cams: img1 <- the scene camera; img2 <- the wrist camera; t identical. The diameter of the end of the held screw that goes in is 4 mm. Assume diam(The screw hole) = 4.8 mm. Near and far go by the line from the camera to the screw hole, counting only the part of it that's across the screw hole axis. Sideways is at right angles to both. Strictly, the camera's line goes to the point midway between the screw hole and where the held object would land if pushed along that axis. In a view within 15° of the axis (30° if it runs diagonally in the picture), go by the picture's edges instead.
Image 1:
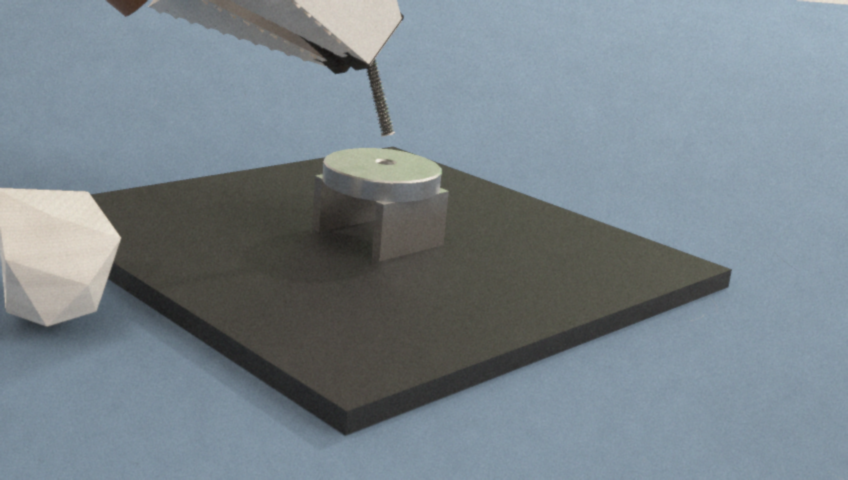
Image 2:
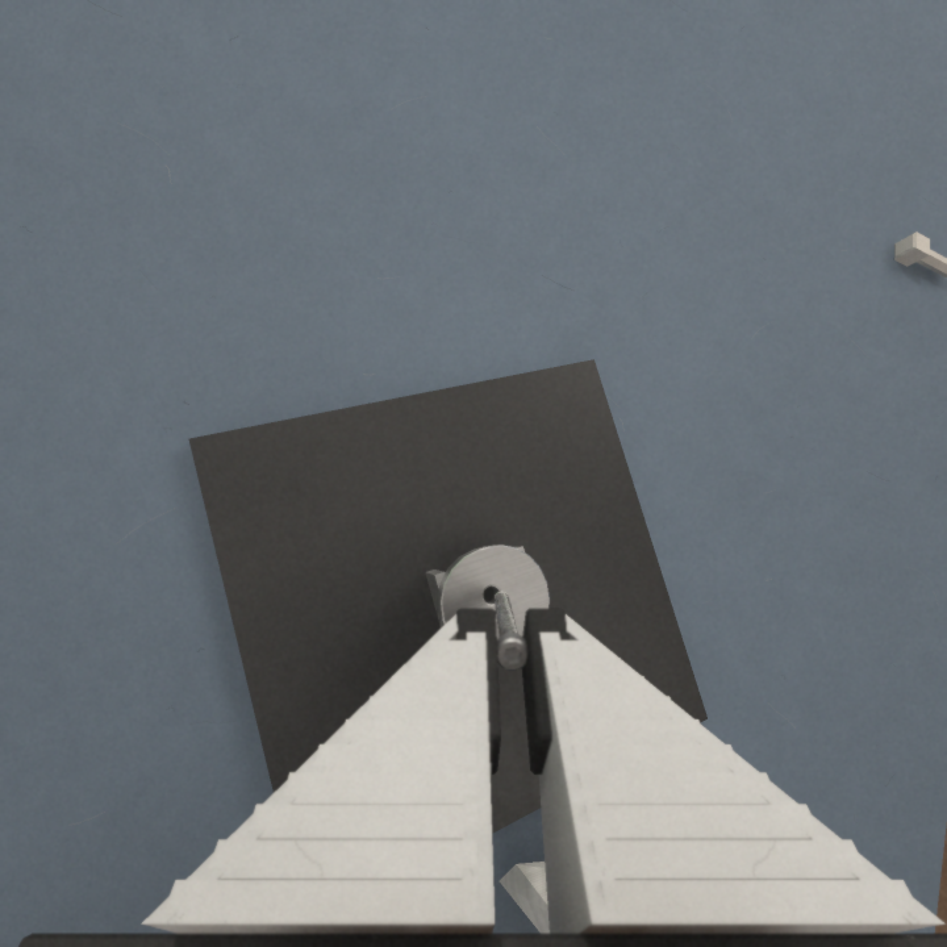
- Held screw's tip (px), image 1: (388, 134)
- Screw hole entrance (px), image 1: (385, 161)
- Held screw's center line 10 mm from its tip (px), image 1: (379, 97)
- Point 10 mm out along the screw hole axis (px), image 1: (388, 125)
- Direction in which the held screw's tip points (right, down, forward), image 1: [0.23, 0.95, 0.19]
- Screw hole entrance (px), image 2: (492, 595)
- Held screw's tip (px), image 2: (501, 598)
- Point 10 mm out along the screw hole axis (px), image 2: (504, 599)
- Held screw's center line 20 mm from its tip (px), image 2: (507, 628)
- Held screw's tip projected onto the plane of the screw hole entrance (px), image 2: (492, 595)
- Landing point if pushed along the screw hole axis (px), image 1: (386, 162)
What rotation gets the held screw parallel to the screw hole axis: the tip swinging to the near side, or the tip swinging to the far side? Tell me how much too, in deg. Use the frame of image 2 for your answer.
11 deg to the near side
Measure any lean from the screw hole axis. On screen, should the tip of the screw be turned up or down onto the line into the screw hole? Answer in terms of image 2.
down
